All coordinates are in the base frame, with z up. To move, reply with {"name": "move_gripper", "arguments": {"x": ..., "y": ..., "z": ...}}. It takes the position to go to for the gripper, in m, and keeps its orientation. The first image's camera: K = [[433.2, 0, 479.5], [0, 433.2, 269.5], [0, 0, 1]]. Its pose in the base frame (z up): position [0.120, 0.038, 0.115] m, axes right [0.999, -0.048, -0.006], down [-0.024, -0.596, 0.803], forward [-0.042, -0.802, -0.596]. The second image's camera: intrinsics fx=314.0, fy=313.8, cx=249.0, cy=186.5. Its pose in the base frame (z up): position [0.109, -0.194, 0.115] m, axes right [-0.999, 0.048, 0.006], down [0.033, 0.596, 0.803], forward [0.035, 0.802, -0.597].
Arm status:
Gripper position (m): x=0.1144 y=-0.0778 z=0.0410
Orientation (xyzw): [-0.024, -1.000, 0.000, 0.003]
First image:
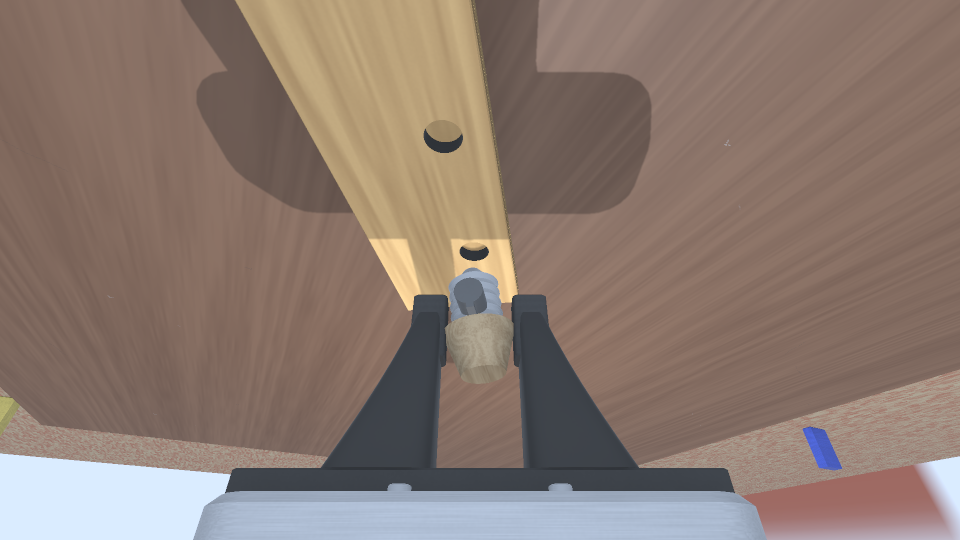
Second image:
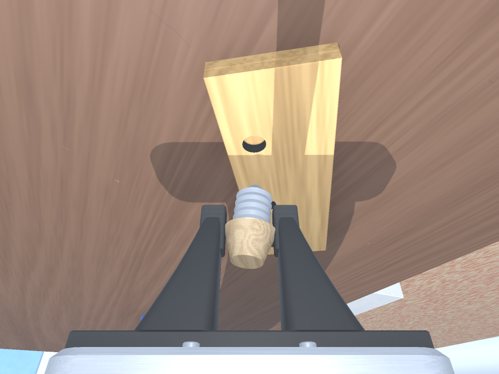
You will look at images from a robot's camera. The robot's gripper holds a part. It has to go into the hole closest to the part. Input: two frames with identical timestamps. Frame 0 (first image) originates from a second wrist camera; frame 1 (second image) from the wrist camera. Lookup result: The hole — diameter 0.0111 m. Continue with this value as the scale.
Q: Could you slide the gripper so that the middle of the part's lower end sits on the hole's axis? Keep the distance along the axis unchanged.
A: {"name": "move_gripper", "arguments": {"x": 0.1143, "y": -0.0885, "z": 0.0410}}
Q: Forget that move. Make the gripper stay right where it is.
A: {"name": "move_gripper", "arguments": {"x": 0.1144, "y": -0.0778, "z": 0.0410}}
